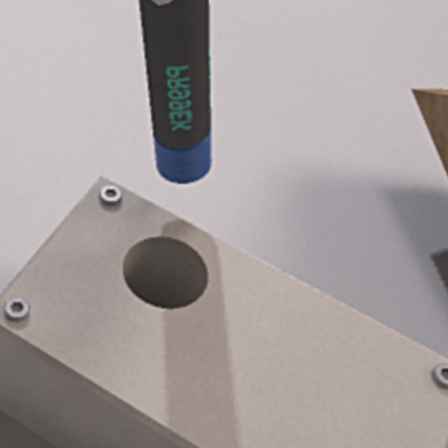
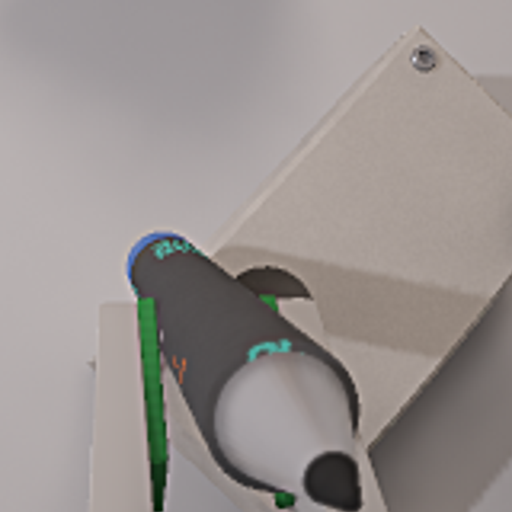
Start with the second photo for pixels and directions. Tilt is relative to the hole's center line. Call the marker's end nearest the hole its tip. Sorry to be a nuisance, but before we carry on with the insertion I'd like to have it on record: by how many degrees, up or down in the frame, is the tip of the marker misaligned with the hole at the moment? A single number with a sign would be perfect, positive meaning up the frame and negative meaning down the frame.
+12.6°
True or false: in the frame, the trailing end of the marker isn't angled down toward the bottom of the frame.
False
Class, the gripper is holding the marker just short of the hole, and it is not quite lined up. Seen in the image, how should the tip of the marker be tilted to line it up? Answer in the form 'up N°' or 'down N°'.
down 12.6°
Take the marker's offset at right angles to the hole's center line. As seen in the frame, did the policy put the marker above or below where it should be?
Above
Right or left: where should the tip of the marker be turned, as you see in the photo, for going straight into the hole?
left
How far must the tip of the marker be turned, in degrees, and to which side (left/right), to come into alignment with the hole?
2.7 degrees, left
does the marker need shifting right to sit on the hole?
yes
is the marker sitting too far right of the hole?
no
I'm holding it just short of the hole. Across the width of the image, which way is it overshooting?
To the left.
